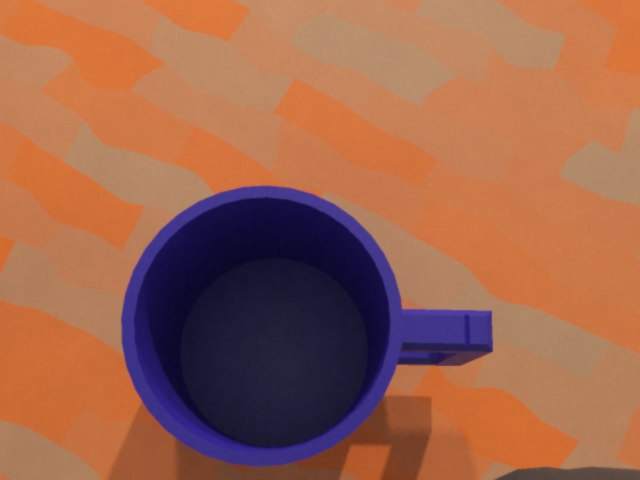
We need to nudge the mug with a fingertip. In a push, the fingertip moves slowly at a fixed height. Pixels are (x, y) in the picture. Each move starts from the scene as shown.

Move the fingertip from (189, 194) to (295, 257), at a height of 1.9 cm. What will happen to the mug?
It slides, and turns clockwise by about 15° (seen from above).

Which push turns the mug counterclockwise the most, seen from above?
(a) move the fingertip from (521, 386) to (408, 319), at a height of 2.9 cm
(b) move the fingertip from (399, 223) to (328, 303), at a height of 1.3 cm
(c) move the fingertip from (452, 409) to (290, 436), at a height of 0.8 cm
(a)

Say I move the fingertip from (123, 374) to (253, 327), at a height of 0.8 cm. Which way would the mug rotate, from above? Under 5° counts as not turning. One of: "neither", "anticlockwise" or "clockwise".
clockwise

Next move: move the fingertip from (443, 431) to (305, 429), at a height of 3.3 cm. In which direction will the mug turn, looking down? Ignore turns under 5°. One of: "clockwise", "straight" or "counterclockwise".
clockwise

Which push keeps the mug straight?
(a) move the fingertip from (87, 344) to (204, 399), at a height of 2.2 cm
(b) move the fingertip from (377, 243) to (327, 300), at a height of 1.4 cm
(b)
